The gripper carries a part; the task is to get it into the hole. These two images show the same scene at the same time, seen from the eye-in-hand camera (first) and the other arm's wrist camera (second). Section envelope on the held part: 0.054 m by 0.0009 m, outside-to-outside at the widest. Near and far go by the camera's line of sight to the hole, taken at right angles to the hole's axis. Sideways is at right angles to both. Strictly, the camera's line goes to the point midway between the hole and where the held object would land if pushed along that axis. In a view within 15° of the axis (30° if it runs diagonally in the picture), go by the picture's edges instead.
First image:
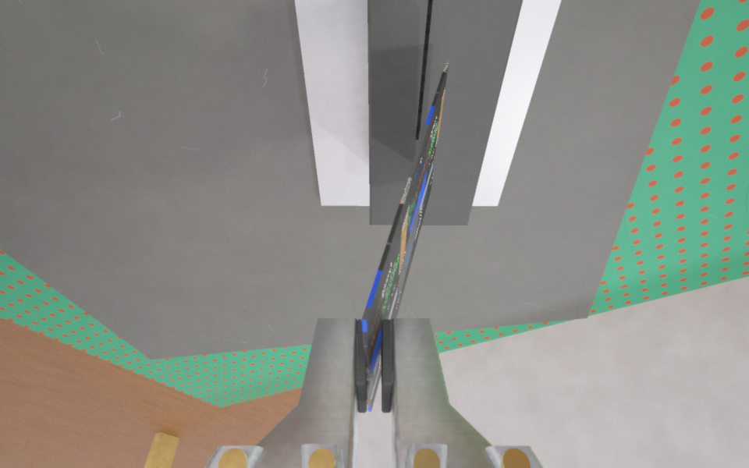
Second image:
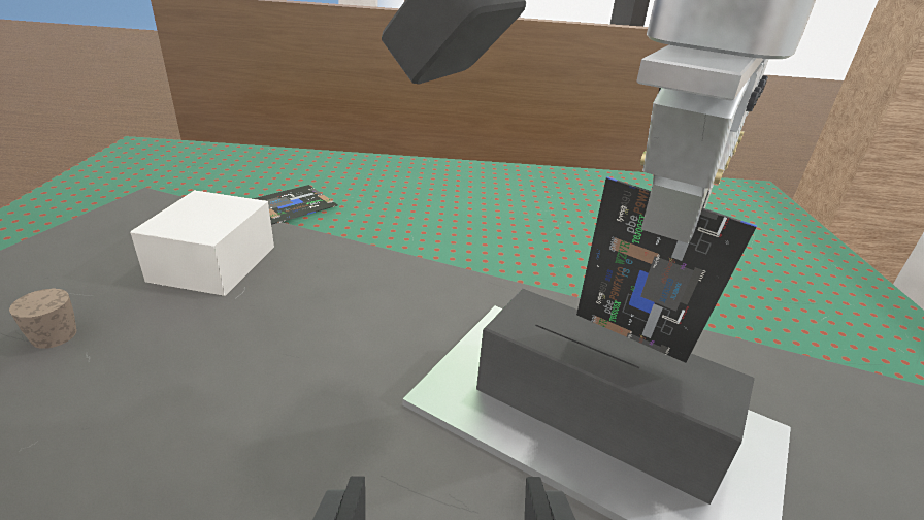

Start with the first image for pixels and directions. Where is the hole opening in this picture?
(423, 70)
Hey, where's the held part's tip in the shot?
(437, 135)
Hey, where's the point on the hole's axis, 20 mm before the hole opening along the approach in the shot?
(429, 103)
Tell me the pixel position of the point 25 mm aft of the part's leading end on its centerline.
(422, 185)
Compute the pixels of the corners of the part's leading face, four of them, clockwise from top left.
(445, 65), (448, 66), (431, 188), (428, 188)
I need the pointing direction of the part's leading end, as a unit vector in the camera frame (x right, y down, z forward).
[0.27, -0.76, 0.60]
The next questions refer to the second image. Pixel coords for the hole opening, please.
(585, 345)
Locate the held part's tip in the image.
(629, 337)
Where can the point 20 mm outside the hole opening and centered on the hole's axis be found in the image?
(593, 313)
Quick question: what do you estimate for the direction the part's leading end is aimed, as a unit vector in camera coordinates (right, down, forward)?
[0.03, 0.68, 0.73]
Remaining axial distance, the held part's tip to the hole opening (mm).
10.4 mm
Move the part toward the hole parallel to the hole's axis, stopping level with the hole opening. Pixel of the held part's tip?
(624, 354)
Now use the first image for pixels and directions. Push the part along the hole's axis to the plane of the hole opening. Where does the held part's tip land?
(434, 119)
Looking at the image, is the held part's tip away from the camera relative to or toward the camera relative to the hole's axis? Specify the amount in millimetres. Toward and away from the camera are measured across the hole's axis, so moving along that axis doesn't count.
19.0 mm away
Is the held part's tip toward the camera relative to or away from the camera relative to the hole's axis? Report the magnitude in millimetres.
19.0 mm away
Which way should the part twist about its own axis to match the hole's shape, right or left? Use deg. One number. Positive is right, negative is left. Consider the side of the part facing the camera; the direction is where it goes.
0
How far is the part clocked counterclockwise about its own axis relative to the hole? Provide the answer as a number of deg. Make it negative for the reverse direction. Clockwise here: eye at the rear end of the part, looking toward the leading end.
0
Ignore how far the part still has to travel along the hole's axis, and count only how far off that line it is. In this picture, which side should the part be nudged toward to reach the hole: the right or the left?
It should be nudged toward the left.
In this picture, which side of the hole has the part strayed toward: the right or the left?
It has strayed toward the right.
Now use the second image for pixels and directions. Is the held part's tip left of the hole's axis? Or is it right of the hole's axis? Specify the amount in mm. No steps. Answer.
18.8 mm right
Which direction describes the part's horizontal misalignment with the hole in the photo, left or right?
Right
